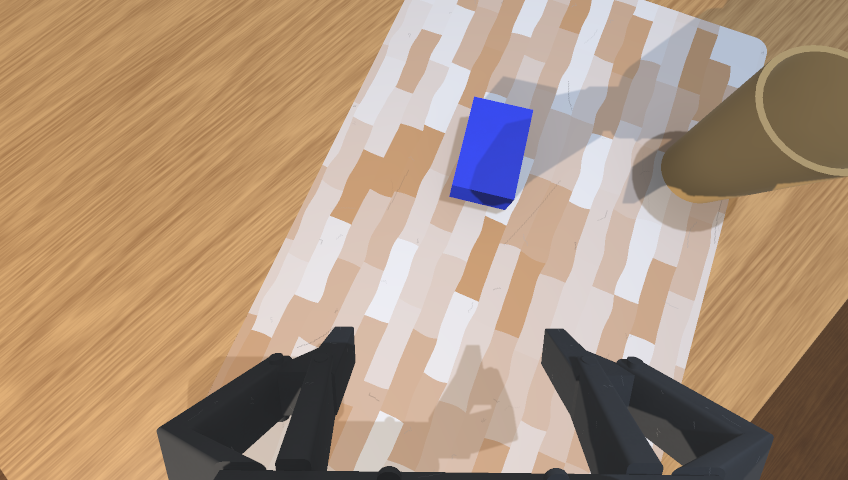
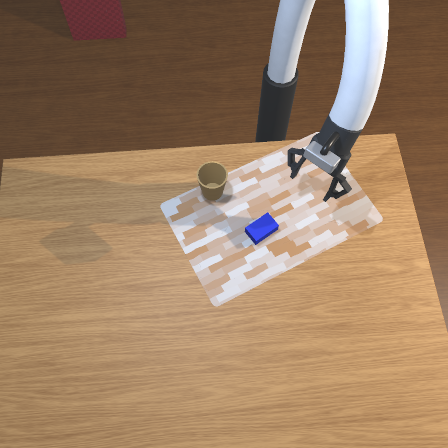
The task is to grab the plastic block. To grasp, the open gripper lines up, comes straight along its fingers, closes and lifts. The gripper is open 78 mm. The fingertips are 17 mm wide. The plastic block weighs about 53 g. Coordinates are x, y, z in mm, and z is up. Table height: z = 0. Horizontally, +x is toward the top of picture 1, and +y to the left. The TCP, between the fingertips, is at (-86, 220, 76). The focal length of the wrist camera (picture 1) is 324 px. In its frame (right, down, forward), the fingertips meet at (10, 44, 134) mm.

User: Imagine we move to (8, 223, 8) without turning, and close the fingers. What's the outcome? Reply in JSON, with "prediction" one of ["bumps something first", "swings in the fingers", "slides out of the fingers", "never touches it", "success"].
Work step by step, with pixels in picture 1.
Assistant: Open fingertips: (376, 185) and (491, 186)
Their height above the table: 8 mm
Way in: a finger hits the plastic block at (510, 198).
Answer: {"prediction": "bumps something first"}

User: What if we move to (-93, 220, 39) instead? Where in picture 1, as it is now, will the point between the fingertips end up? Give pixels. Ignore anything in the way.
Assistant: (443, 349)

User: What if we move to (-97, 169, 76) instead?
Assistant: (574, 374)

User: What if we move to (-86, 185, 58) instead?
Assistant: (519, 340)

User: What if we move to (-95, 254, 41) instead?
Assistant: (377, 354)

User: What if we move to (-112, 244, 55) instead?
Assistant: (394, 396)

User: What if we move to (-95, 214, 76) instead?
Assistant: (462, 368)

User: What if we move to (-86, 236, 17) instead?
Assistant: (414, 331)
